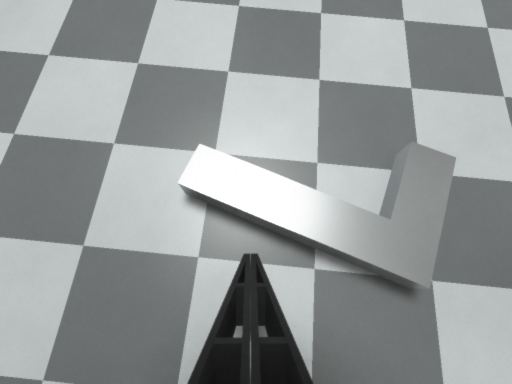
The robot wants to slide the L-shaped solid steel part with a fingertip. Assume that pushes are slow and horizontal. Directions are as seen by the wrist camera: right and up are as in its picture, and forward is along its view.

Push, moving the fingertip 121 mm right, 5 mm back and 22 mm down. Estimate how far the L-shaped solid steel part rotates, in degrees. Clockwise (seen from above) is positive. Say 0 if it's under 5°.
0

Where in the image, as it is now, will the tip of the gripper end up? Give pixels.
(511, 317)
